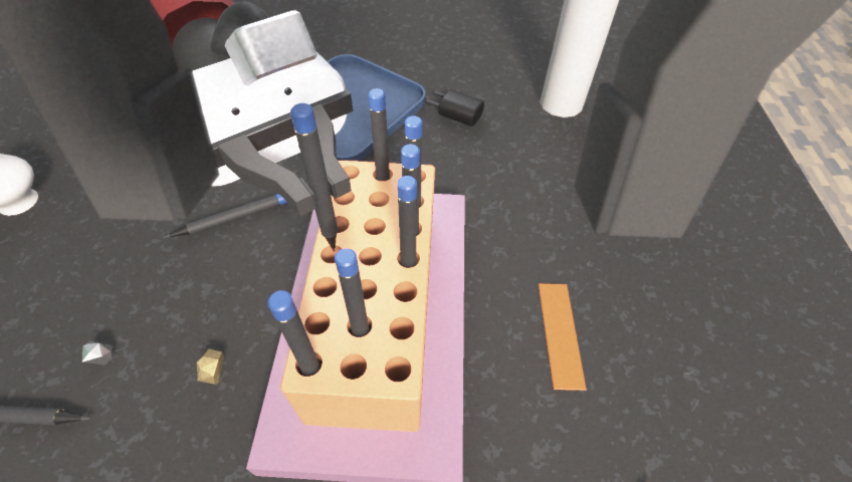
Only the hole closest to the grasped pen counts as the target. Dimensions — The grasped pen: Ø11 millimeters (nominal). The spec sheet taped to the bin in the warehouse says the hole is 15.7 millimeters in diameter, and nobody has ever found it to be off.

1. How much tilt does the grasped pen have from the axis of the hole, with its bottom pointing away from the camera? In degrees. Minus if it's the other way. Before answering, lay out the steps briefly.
Bottom at (334,251)
50 mm back along its center line: (322,202)
If it were straight, that would be at (322,202)
The difference has a component of 0.1 px away from the camera
At about 1.25 px/mm, that's 0.1 / 1.25 = 0.1 mm
Its top leans asin(0.1 / 50) = 0° that way
Final answer: 0
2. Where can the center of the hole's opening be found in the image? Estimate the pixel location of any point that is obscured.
(332,254)
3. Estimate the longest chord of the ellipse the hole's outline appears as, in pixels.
23 px
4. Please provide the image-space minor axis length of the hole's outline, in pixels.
18 px
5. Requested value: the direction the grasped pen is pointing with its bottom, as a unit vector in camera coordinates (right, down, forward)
[-0.02, 0.60, 0.80]
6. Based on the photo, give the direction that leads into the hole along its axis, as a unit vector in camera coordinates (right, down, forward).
[-0.02, 0.60, 0.80]
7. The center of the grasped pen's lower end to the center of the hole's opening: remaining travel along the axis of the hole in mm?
3.6 mm
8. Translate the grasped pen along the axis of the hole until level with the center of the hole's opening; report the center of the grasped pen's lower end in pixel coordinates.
(334,254)
